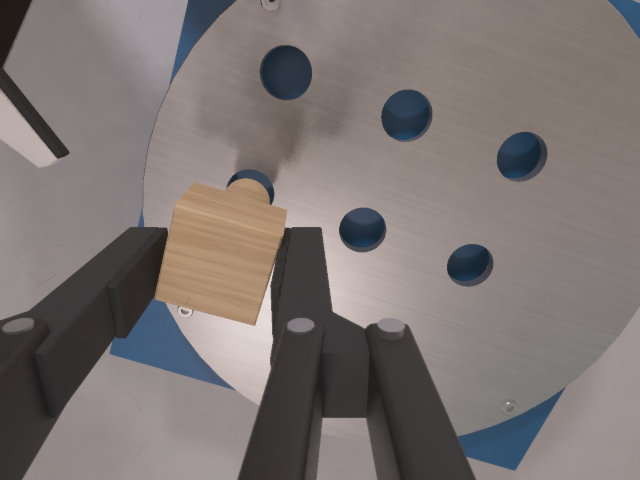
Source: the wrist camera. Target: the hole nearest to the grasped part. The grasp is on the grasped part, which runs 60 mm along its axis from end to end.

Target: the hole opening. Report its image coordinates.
(250, 193)
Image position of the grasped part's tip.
(246, 201)
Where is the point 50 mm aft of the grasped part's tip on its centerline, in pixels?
(223, 253)
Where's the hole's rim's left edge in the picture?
(226, 193)
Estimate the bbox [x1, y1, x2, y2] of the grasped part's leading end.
[223, 178, 269, 222]
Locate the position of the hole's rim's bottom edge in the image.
(251, 216)
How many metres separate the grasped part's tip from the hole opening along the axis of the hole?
0.016 m
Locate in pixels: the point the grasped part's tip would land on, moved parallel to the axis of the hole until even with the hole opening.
(253, 190)
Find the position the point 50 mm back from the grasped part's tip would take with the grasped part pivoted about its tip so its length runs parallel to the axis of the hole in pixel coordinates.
(217, 247)
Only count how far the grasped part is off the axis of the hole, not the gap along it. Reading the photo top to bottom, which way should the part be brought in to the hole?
Toward the bottom
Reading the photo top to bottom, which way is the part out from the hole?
Toward the top
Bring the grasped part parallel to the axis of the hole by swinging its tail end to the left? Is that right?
Yes
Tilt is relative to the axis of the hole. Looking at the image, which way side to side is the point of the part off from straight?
Left
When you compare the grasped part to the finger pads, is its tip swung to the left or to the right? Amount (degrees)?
Left, 1°
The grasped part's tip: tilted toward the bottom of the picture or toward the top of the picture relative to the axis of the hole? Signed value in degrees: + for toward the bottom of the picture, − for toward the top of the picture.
-2
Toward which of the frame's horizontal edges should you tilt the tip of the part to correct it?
Toward the bottom edge
